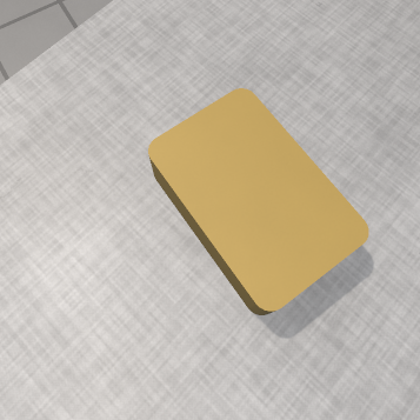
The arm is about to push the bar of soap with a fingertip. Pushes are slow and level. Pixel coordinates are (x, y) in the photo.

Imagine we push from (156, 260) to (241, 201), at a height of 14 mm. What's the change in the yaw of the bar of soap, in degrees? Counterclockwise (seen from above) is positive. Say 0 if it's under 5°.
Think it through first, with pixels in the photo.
In the photo, it goes mostly right.
The center of mass is at (251, 198).
The push's line passes through the center of mass.
Pushing right, through the center of mass, slides it with almost no turn.
Answer: 0
